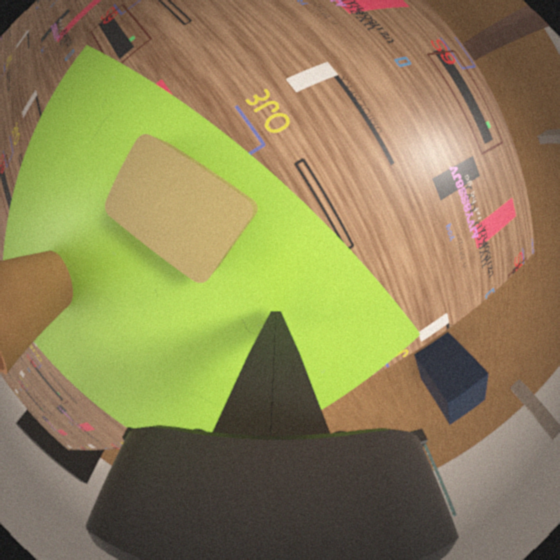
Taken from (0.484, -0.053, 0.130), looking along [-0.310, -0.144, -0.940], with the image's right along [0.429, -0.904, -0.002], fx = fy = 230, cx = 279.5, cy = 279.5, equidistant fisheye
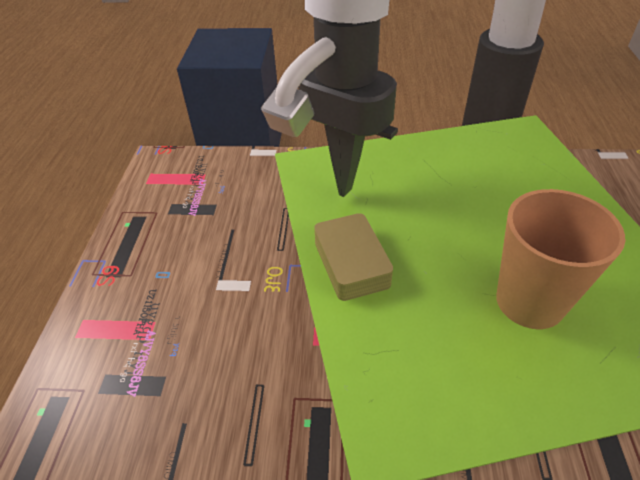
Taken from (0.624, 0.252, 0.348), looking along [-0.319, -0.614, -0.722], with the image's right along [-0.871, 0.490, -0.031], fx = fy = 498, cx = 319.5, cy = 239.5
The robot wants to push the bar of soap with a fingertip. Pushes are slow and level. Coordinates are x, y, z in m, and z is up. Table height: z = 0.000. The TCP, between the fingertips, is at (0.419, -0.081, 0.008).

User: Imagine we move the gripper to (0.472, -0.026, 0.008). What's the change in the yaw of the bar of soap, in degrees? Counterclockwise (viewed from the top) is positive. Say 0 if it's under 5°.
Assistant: 25

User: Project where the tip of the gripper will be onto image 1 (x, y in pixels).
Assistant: (224, 200)

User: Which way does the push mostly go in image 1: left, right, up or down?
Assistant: up

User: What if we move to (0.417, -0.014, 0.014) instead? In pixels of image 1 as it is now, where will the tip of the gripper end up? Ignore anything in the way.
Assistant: (170, 281)
